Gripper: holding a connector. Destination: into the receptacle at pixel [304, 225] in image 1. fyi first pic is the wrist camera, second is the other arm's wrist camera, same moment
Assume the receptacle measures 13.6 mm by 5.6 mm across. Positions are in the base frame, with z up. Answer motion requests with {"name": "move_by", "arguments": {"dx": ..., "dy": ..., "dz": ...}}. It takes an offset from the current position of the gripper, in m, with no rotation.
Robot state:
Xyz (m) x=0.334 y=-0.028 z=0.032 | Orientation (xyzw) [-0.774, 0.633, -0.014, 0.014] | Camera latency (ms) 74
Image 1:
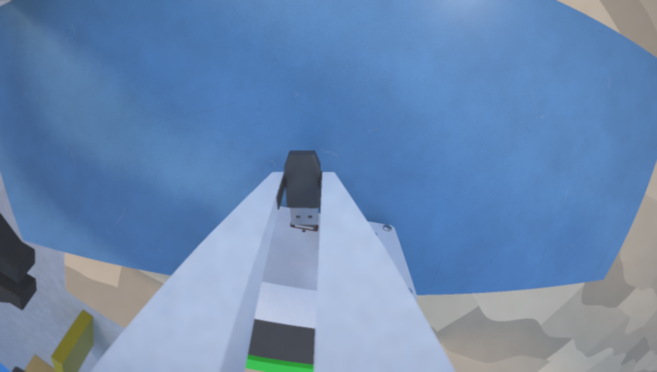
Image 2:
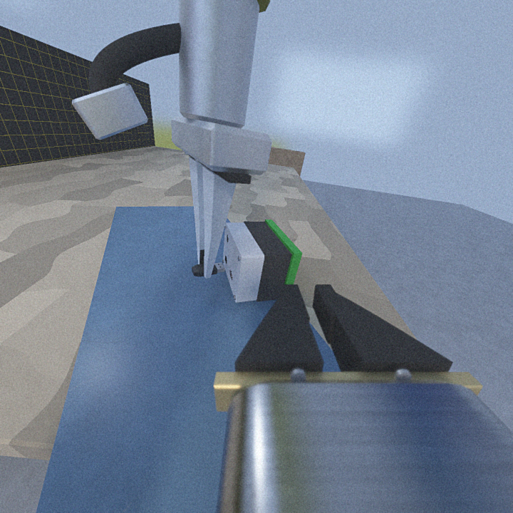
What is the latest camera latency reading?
74 ms
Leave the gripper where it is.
{"name": "move_by", "arguments": {"dx": 0.000, "dy": 0.000, "dz": 0.000}}
